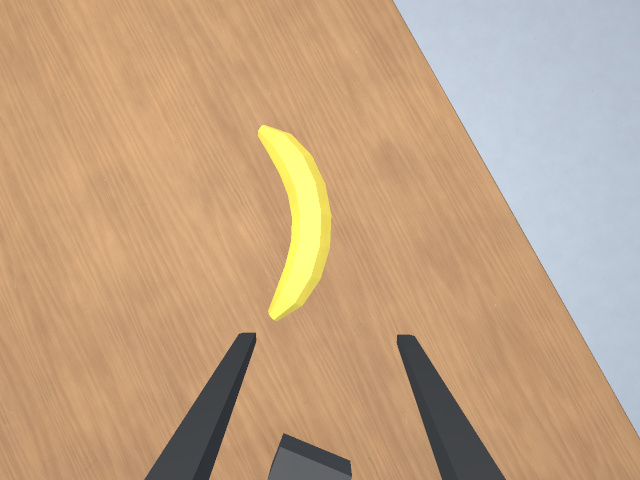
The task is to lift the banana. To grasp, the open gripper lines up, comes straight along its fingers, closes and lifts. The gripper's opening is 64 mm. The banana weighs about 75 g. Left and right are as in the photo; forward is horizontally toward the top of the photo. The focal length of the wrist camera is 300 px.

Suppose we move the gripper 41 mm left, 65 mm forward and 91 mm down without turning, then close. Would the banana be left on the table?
Yes.
